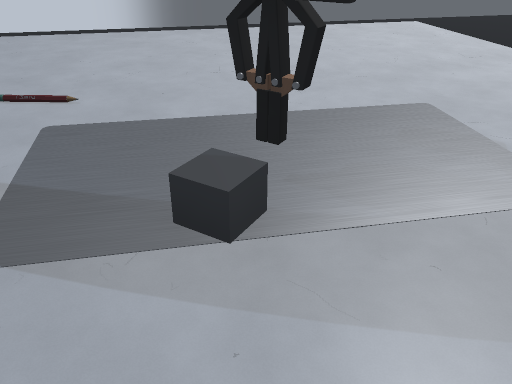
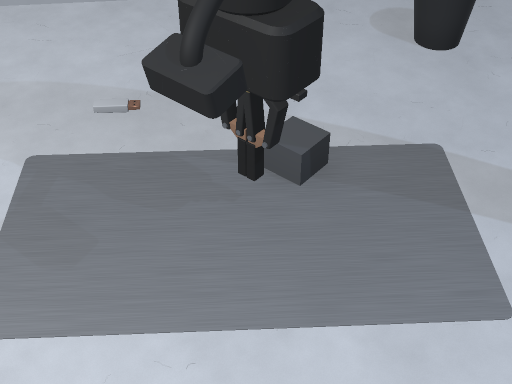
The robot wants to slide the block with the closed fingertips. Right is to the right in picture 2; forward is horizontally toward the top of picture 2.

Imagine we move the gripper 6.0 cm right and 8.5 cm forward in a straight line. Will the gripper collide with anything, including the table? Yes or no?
Yes
